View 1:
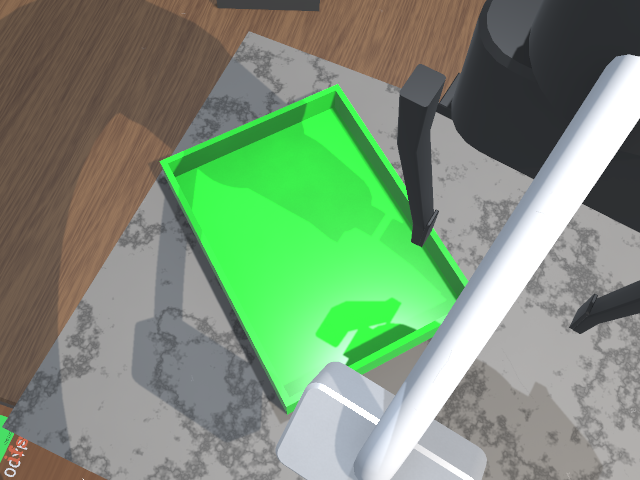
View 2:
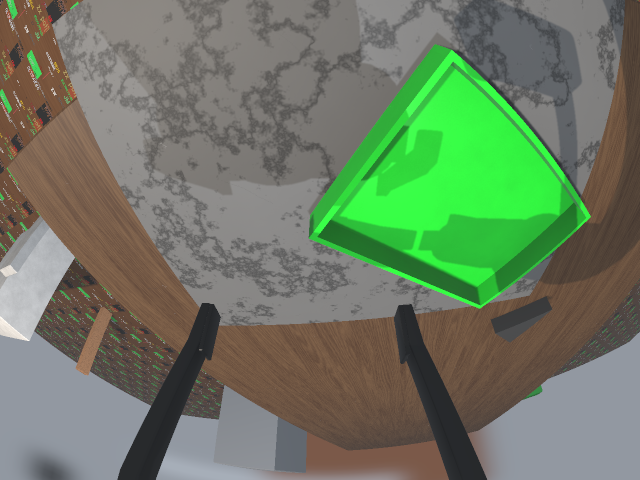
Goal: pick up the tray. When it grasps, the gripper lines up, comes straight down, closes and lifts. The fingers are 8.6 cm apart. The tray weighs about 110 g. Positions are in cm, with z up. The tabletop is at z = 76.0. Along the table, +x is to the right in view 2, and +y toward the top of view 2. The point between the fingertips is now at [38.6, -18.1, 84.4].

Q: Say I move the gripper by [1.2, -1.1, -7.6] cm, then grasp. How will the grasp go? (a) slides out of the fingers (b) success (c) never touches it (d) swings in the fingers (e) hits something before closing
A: b

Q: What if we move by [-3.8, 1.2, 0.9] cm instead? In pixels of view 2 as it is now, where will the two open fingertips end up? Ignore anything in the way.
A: [137, 304] and [313, 314]

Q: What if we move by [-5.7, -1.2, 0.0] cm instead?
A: [135, 313] and [277, 324]
